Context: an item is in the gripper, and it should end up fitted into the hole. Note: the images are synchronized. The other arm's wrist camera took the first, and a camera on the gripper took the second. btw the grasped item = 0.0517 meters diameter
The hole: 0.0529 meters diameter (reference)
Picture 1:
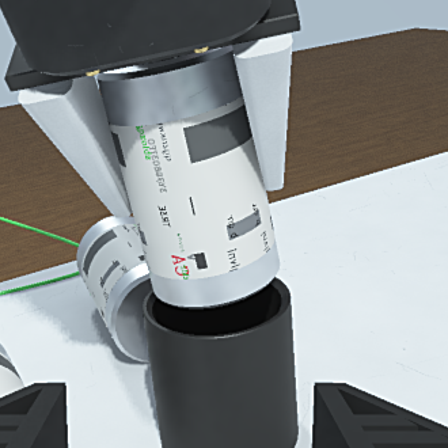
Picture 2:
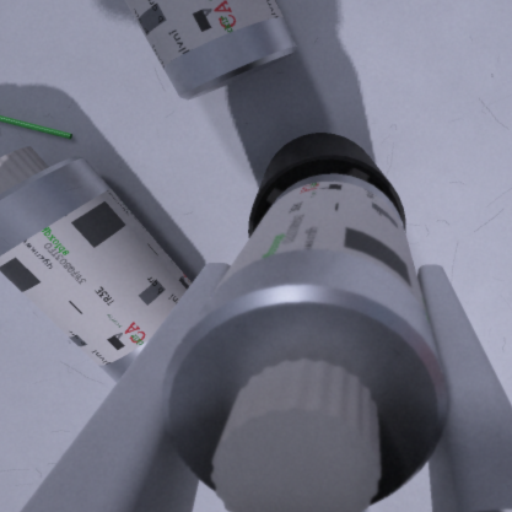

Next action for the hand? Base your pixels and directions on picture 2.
Swing the item's tail end 6.8 deg to the right, pivoting on its leading end. Shift the item 1 mm to the left and 1 mm nearer to the camera. Then push it straight in.
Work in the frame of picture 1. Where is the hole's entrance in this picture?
(216, 298)
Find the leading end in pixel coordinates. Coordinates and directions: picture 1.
(217, 277)
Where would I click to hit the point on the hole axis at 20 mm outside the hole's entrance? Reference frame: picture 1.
(211, 253)
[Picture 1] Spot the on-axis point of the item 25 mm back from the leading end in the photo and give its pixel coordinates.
(203, 221)
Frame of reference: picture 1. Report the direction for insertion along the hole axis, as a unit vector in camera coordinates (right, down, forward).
[0.10, 0.93, 0.35]
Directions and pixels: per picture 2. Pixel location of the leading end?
(334, 242)
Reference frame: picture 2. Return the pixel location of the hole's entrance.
(329, 232)
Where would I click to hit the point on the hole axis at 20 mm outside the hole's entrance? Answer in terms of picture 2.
(332, 251)
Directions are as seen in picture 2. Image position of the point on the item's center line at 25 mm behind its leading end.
(330, 270)
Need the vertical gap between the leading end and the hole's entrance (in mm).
9 mm
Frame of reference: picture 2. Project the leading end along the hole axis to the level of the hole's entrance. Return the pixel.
(332, 233)
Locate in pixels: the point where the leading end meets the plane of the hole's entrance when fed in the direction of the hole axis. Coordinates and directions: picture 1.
(219, 298)
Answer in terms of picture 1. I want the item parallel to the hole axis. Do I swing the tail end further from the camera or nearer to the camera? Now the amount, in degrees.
nearer, 0.2 deg
